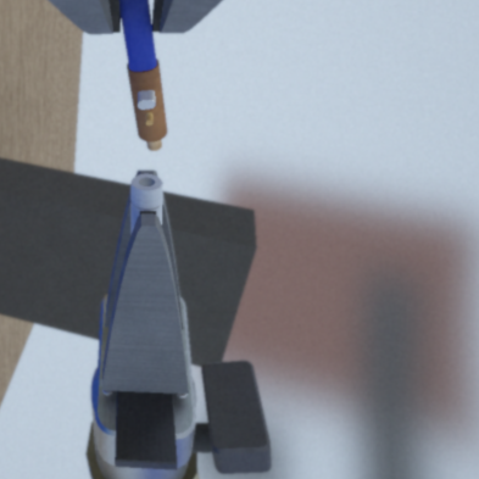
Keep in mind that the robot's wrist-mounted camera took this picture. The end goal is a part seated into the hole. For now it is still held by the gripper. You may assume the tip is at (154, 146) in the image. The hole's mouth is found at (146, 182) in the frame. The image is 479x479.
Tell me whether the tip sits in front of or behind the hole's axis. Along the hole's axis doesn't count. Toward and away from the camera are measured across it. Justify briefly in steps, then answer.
Tip at (154, 146), hole at (146, 182)
Gap along the axis ≈ 15.9 mm
Pushed straight in, it lands at (153, 186)
Its miss has a component of 4.1 px toward the viewer
Scale that way ≈ 1.6 px/mm
Offset = 4.1 / 1.6 = 2.6 mm
Answer: In front
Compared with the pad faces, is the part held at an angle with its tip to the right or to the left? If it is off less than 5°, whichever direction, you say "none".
Right
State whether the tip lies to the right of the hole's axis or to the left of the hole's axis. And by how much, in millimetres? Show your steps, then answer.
Tip at (154, 146), hole at (146, 182)
Gap along the axis ≈ 15.9 mm
Pushed straight in, it lands at (153, 186)
Its miss has a component of 7.0 px to the right
Scale that way ≈ 2.86 px/mm
Offset = 7.0 / 2.86 = 2.4 mm
Answer: Right, 2.4 mm
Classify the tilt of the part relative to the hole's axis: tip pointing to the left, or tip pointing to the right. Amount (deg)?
Right, 7°
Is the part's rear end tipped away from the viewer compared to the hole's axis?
No
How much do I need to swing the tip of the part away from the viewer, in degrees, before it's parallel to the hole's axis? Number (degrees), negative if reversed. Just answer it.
-11
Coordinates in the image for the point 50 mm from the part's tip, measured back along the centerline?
(135, 10)
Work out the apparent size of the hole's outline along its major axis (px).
16 px
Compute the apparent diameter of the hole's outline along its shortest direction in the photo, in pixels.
9 px
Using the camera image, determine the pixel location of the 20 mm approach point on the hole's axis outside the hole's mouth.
(147, 132)
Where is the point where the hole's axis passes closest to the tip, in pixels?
(147, 142)
